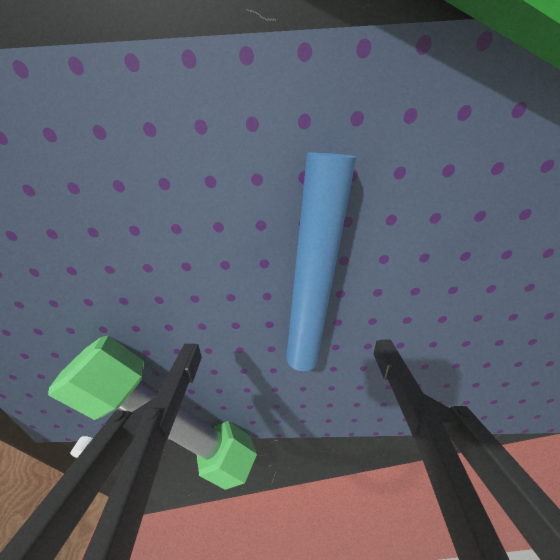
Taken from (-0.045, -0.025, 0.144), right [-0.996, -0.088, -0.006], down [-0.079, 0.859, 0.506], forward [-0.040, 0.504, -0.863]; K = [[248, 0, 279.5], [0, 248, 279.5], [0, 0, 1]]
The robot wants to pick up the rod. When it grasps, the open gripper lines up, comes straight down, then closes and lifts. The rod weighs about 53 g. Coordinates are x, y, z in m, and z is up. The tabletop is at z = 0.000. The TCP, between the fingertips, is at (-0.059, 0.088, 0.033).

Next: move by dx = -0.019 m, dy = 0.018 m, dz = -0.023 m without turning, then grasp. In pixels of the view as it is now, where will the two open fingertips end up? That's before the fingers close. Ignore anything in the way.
(236, 345) and (383, 342)

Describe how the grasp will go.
It's held firmly, and lifts cleanly.

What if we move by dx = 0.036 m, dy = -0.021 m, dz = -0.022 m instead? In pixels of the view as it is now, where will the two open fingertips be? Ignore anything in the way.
(152, 297) and (318, 293)

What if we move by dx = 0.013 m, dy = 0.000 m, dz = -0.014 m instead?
(187, 333) and (348, 330)

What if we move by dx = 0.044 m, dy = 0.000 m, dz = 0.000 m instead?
(128, 345) and (303, 342)

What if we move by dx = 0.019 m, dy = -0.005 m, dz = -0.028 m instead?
(184, 314) and (337, 310)
